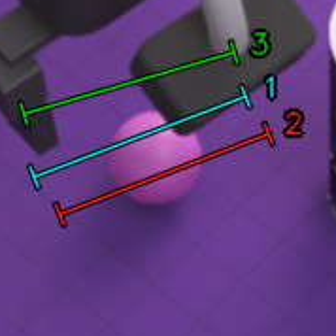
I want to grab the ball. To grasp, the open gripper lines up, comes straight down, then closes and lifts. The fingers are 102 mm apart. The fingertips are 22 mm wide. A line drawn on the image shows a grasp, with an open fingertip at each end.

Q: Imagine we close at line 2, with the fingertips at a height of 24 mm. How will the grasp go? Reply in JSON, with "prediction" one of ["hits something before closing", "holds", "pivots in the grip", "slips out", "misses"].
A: {"prediction": "holds"}
